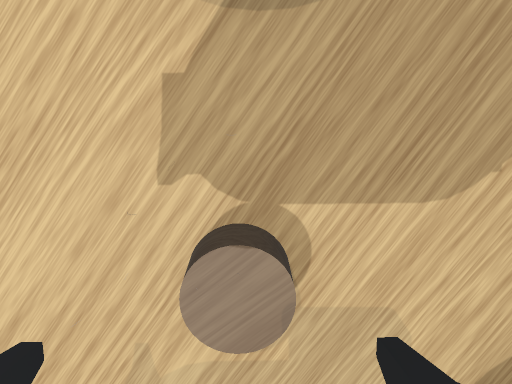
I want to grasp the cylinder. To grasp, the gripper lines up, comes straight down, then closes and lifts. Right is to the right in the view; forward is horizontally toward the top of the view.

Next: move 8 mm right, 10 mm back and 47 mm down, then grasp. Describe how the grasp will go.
The fingers miss it, and close on air.

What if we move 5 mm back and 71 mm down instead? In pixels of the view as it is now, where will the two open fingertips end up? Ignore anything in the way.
(118, 266) and (329, 263)
